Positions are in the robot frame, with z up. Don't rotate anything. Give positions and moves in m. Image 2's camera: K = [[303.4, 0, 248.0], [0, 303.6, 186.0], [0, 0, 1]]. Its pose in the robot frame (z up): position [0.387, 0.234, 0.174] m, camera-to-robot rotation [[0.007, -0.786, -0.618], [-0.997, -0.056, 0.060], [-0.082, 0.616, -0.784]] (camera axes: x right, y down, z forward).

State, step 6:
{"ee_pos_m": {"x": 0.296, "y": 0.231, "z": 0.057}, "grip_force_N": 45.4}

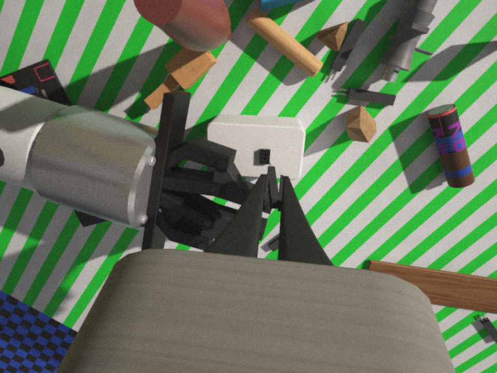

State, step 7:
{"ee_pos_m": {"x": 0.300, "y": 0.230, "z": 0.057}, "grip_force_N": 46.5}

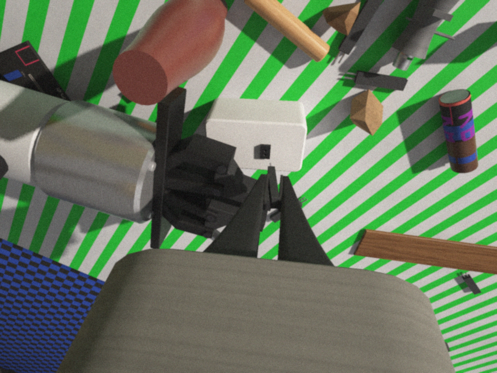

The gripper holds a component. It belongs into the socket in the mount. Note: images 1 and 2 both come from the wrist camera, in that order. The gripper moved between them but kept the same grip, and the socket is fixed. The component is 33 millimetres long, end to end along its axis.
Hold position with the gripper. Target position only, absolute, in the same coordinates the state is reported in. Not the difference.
{"x": 0.300, "y": 0.230, "z": 0.057}

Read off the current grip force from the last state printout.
46.5 N

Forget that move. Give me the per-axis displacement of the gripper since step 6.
{"x": 0.004, "y": -0.001, "z": 0.000}
